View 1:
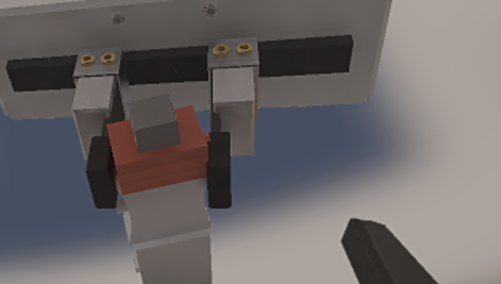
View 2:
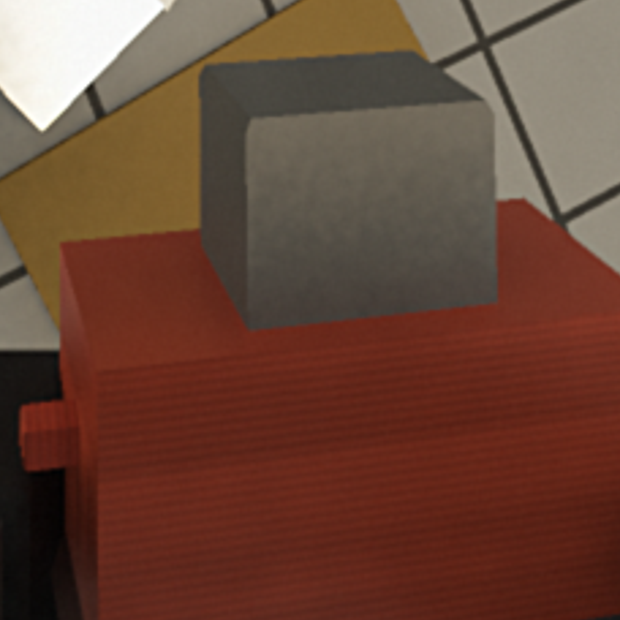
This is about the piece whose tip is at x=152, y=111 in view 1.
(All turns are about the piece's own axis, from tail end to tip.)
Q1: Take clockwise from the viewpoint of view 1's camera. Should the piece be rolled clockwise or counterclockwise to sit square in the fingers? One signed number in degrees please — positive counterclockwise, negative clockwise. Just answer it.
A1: -15
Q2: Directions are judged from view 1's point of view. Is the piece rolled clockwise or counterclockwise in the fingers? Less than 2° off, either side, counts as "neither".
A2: counterclockwise
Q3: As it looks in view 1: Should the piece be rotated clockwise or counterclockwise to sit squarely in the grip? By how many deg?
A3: 15° clockwise
